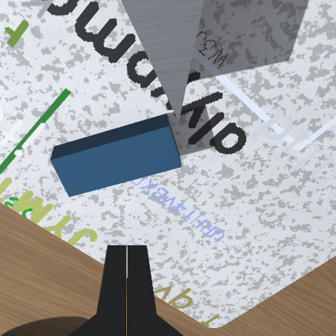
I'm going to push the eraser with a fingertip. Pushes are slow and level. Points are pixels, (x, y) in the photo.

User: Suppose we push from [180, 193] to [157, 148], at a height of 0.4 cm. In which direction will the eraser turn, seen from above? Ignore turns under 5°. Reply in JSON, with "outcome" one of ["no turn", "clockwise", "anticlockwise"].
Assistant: {"outcome": "anticlockwise"}

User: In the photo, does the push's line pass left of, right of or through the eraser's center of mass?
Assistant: Right of it

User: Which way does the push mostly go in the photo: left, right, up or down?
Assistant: up
